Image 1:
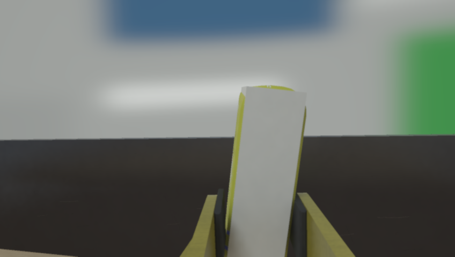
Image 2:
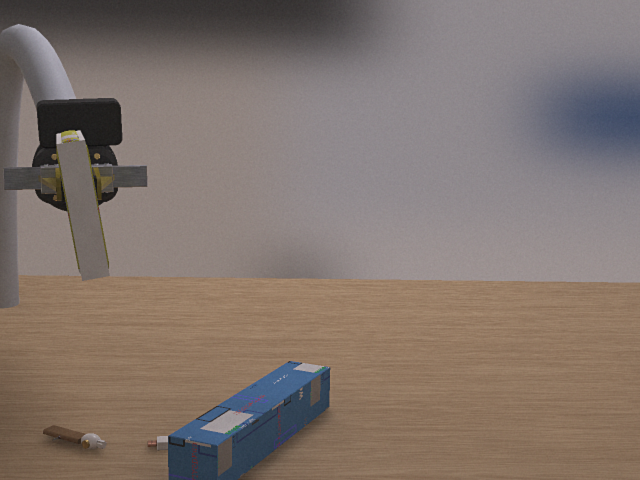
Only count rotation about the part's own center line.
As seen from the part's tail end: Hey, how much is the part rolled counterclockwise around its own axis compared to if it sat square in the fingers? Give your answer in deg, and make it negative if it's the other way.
-8
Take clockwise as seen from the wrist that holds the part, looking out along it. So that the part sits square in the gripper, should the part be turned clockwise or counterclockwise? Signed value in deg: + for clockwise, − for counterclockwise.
-8
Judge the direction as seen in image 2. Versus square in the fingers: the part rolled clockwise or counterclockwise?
counterclockwise
